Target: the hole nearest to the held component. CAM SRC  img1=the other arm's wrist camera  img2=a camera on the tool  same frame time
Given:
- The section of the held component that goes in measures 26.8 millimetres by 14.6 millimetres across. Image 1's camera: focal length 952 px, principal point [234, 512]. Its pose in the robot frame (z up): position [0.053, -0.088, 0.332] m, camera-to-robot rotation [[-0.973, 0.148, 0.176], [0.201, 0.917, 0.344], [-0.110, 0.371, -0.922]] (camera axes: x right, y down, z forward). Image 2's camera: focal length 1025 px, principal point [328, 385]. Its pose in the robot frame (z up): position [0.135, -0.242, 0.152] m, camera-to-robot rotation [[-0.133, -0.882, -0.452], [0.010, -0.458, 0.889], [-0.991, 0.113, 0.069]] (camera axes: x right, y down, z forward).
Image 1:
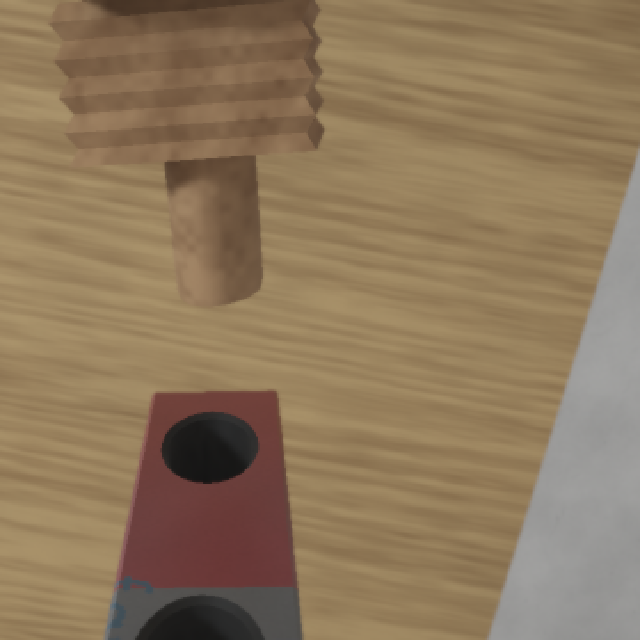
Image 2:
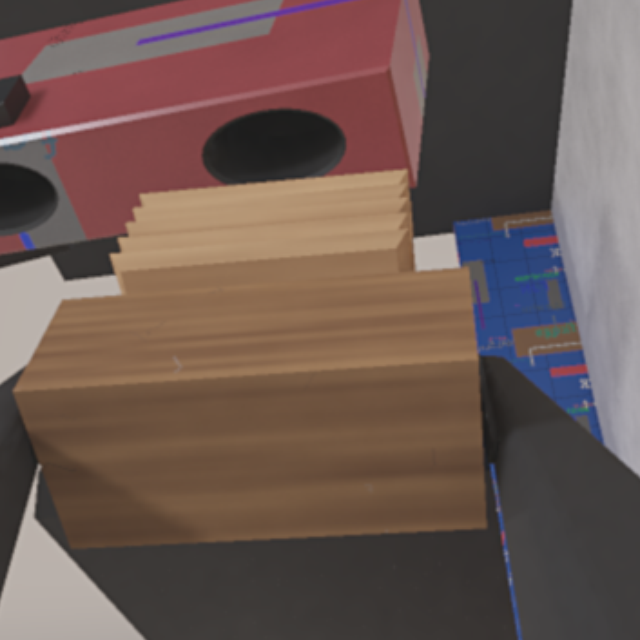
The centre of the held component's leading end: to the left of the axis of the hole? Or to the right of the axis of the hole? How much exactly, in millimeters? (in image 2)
Right, 9 mm
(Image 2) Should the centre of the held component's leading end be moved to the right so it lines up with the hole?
No
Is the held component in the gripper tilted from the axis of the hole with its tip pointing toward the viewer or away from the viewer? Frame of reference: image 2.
Away
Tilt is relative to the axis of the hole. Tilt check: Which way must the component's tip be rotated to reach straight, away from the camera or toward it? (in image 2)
The tip must be rotated 5° toward the camera.
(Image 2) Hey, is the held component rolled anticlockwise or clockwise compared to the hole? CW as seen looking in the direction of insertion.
Clockwise
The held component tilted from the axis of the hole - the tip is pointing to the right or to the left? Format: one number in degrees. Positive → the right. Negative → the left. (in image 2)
-2
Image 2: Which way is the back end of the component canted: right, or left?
It's canted right.
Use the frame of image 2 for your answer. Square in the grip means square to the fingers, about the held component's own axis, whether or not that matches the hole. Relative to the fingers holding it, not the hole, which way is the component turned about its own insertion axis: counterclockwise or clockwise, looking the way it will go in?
Counterclockwise
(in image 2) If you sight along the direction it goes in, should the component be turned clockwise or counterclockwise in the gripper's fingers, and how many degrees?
Clockwise, 7 degrees
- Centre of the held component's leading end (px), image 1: [221, 288]
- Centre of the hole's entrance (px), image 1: [210, 444]
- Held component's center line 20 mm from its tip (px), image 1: [211, 166]
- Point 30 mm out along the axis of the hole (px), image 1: [204, 278]
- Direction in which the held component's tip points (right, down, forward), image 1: [0.08, 0.90, 0.43]
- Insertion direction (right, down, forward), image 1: [0.02, 0.87, 0.49]
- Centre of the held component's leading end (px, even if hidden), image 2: [301, 222]
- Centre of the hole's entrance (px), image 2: [273, 151]
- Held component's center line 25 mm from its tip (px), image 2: [288, 294]
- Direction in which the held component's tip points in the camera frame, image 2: [0.06, -0.58, 0.81]
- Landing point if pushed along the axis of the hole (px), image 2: [318, 155]
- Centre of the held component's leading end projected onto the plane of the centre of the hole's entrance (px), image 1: [224, 424]
